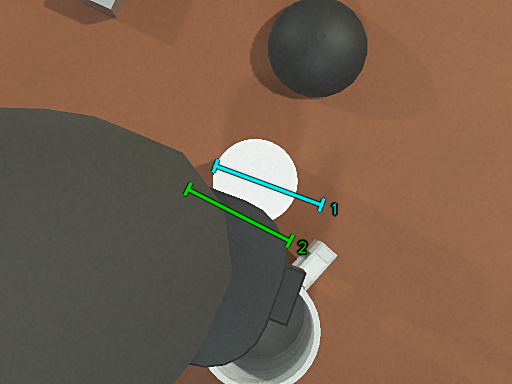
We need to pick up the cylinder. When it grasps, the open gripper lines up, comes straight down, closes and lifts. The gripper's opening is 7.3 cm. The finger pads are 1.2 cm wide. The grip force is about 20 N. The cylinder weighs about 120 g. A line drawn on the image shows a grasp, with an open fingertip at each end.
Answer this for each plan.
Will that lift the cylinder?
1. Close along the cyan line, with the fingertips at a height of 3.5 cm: Yes
